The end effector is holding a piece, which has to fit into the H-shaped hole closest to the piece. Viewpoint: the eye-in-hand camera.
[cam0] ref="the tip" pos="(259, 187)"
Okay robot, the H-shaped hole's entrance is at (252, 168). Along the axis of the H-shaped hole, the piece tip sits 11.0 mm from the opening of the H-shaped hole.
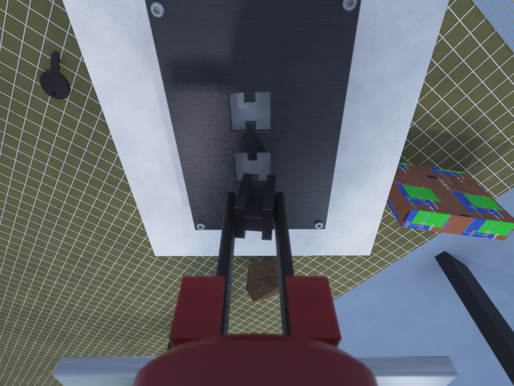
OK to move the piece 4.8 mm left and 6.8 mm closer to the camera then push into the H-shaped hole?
Not yet. Swing the piece's back end 4.6° right and 6.2° farther from the camera, pivoting on its tip. Then make that move, and guide it straight in.

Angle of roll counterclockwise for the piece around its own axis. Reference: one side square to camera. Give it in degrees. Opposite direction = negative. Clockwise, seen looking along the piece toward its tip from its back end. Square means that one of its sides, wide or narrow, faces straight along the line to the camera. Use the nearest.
7.8
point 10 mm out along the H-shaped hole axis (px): (252, 177)
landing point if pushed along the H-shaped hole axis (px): (259, 177)
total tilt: 7.7°
